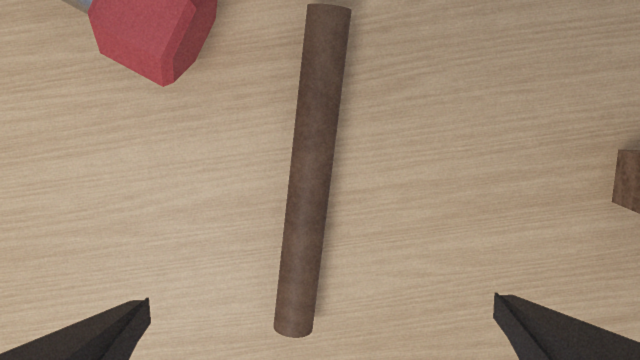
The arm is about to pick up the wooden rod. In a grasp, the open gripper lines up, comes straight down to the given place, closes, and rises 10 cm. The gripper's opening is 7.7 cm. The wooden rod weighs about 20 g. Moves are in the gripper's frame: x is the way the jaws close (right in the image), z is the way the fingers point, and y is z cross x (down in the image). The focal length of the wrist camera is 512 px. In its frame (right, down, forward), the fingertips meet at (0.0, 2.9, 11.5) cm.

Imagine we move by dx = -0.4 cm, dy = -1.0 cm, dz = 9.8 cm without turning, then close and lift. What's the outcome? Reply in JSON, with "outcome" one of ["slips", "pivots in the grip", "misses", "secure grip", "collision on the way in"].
{"outcome": "slips"}
